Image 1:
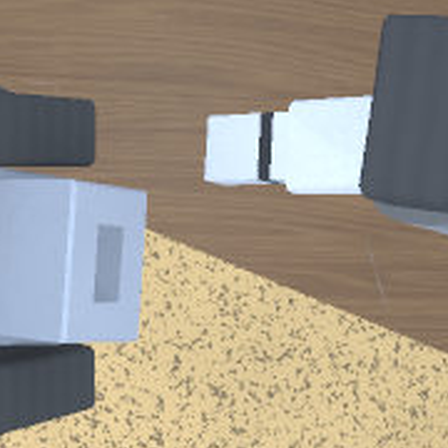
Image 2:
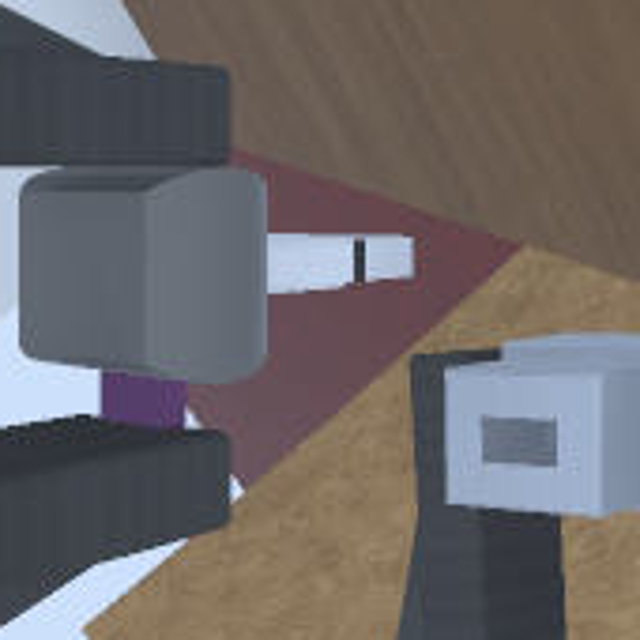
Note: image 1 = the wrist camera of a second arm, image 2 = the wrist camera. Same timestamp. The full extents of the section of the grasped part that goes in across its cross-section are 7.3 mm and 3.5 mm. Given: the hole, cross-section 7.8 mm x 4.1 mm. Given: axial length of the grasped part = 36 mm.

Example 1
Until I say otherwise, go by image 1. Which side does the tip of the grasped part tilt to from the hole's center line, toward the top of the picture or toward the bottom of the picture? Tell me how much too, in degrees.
Down, 1°
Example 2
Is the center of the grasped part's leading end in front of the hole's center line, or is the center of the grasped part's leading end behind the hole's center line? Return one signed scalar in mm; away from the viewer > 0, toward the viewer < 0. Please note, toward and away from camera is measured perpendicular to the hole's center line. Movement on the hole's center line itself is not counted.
17
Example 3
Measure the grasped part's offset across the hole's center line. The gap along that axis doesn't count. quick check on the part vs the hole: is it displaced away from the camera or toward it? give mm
away from the camera, 17 mm
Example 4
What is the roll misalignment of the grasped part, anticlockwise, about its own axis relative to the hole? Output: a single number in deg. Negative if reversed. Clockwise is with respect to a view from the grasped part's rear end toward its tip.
-2
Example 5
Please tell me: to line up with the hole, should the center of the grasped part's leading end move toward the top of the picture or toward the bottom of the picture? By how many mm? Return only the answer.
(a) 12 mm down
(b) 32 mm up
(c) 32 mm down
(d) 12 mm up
a
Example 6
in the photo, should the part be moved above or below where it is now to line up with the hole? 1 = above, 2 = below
2
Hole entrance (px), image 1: (108, 264)
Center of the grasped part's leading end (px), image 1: (214, 151)
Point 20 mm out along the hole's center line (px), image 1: (280, 274)
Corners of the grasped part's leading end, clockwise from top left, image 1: (208, 116), (225, 122), (221, 185), (203, 180)
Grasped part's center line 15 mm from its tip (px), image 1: (331, 146)
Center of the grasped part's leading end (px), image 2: (382, 255)
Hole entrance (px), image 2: (518, 441)
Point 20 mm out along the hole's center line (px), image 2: (377, 472)
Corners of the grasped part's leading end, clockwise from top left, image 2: (351, 234), (414, 236), (414, 276), (351, 273)
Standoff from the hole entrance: 1 mm
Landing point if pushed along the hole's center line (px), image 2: (390, 254)
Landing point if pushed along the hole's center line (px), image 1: (205, 151)
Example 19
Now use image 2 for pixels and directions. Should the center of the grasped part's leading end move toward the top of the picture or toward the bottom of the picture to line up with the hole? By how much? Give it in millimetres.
Down, 18 mm
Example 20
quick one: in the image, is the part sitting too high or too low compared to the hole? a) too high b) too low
a
